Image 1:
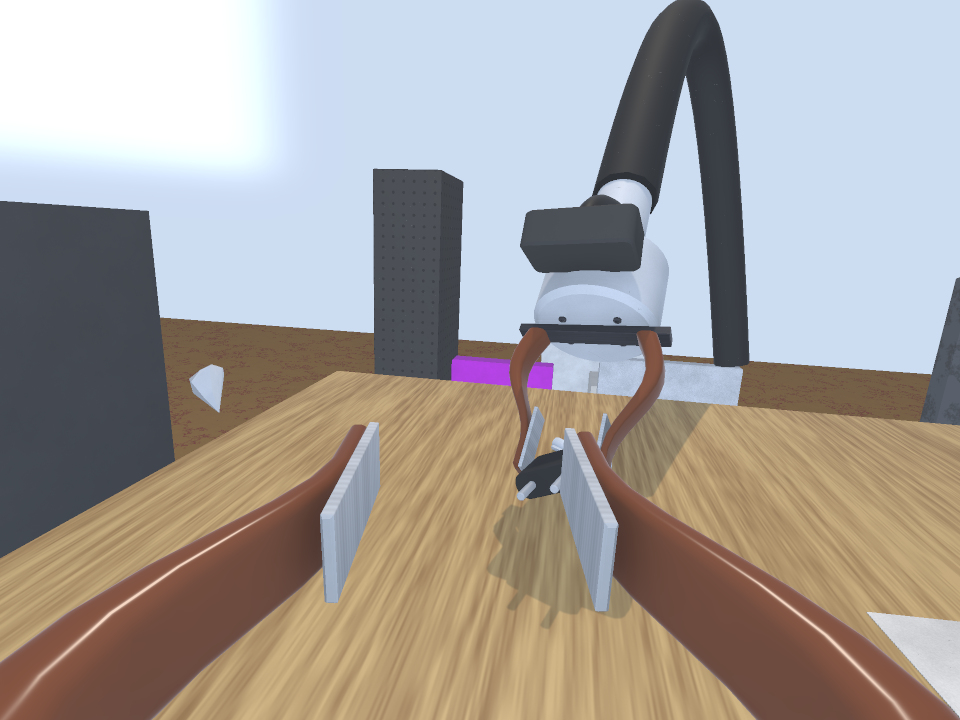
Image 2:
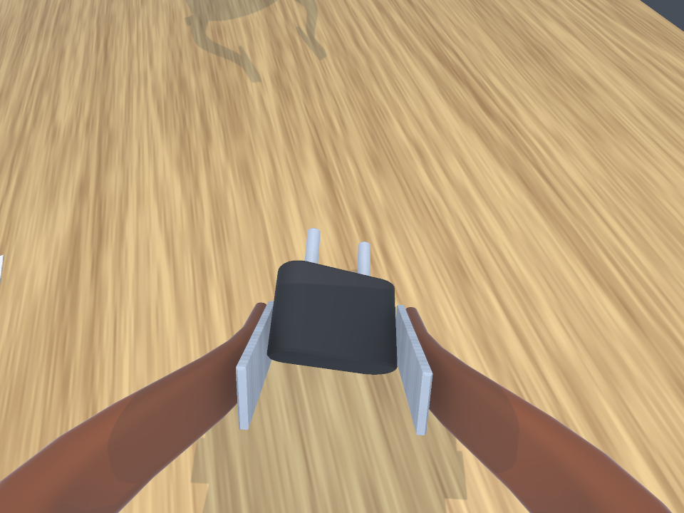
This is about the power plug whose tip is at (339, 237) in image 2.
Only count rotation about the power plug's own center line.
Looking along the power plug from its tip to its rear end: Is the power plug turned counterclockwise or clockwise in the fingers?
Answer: counterclockwise
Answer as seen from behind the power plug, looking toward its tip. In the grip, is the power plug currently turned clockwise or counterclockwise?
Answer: clockwise
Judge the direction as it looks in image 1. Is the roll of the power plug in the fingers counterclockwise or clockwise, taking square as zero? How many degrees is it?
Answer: 22.5° counterclockwise
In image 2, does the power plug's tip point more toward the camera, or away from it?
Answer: away
